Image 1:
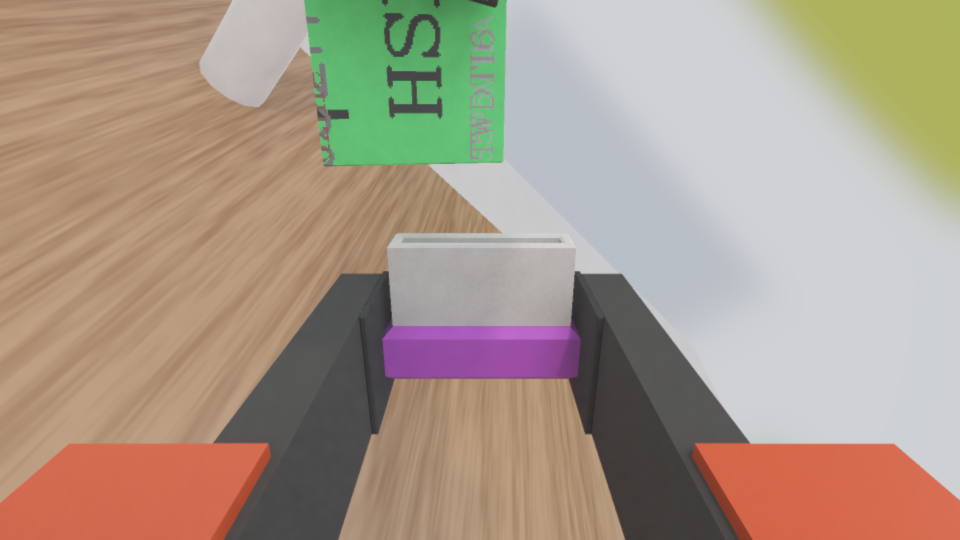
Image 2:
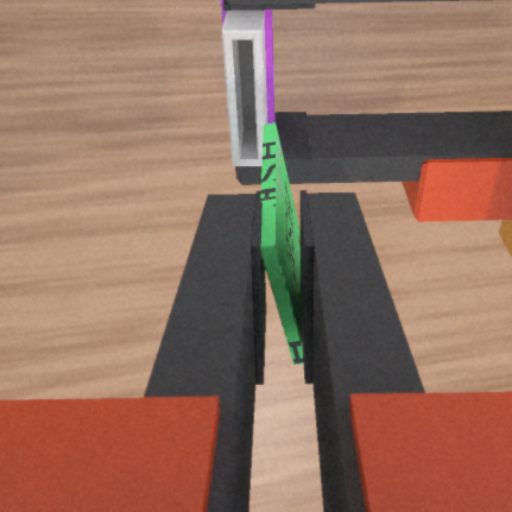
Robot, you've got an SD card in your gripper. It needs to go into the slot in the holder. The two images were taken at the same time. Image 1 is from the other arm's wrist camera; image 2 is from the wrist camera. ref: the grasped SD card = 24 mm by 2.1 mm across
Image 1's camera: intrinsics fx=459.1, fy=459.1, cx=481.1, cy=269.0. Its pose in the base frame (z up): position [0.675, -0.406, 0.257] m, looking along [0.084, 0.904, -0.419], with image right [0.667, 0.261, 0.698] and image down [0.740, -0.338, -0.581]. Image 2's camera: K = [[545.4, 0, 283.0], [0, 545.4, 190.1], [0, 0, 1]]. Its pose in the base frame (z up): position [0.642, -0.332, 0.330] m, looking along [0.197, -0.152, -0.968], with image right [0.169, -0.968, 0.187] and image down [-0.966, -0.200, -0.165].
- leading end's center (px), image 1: (415, 163)
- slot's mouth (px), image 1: (481, 238)
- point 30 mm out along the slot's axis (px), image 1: (481, 30)
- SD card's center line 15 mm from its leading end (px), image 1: (410, 41)
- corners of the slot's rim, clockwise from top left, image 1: (403, 235), (559, 235), (563, 242), (399, 242)
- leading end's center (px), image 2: (282, 179)
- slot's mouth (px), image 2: (245, 104)
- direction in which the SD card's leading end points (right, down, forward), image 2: [-0.01, -0.58, 0.81]
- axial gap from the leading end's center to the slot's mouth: 1.3 cm
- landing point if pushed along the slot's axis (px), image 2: (282, 144)
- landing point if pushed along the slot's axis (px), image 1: (420, 252)
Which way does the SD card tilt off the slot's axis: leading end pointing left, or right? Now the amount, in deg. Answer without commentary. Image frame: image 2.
left, 1°
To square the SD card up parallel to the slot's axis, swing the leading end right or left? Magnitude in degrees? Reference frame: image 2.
right, 1°
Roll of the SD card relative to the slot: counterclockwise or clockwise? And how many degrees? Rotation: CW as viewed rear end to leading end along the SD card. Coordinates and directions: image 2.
counterclockwise, 10°
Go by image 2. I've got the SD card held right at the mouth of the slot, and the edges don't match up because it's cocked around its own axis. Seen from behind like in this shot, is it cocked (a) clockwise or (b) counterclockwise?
b
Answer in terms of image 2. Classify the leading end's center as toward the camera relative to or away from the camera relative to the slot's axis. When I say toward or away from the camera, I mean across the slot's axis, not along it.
away
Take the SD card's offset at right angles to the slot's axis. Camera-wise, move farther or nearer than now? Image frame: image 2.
Nearer
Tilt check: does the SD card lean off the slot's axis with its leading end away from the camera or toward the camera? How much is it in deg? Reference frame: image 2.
0°
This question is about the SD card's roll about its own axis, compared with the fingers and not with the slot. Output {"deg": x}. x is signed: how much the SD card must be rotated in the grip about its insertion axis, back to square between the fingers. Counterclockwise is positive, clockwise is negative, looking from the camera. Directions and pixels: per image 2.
{"deg": -10}
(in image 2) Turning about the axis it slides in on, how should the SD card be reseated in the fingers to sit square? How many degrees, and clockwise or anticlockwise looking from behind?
10 degrees clockwise
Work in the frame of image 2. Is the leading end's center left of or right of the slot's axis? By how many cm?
right, 0.8 cm
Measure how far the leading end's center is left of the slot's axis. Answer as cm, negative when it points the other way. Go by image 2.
-0.8
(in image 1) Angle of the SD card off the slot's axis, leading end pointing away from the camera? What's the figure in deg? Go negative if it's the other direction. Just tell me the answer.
+1
